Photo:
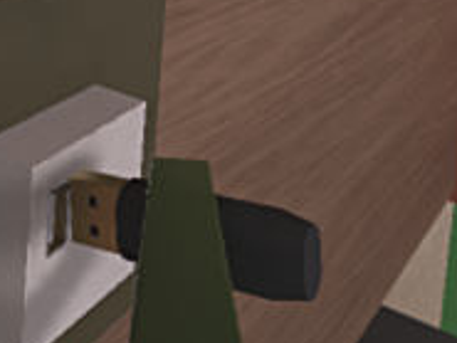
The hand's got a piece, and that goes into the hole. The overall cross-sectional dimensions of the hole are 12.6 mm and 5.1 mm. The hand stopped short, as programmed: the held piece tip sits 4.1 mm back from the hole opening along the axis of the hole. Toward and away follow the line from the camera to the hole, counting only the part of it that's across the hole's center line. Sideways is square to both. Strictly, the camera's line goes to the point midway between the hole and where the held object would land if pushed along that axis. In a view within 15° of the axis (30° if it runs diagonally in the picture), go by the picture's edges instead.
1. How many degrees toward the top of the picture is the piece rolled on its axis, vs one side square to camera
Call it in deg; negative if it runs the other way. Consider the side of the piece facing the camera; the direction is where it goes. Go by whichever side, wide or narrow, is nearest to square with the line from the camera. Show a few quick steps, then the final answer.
Across its tip, its midline runs from (75, 172) to (78, 236)
Square to the camera, that would run from (85, 170) to (67, 240)
So it's rolled about 31° toward the bottom of the picture
Final answer: -31
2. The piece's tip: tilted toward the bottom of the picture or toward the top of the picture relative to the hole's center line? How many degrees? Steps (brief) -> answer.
Tip at (76, 204)
30 mm back along its center line: (216, 238)
If it were straight, that would be at (214, 266)
The difference has a component of 25.8 px toward the top of the picture
At about 6.63 px/mm, that's 25.8 / 6.63 = 3.9 mm
Its rear end leans asin(3.9 / 30) = 7° that way, so its tip points toward the bottom of the picture
Final answer: 7° down
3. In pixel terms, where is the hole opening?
(58, 217)
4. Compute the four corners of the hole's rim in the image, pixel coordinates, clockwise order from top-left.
(51, 191), (68, 180), (64, 242), (47, 255)
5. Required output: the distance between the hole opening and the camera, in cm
17.6 cm
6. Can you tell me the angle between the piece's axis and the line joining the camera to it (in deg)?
54
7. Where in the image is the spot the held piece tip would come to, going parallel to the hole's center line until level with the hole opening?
(60, 197)
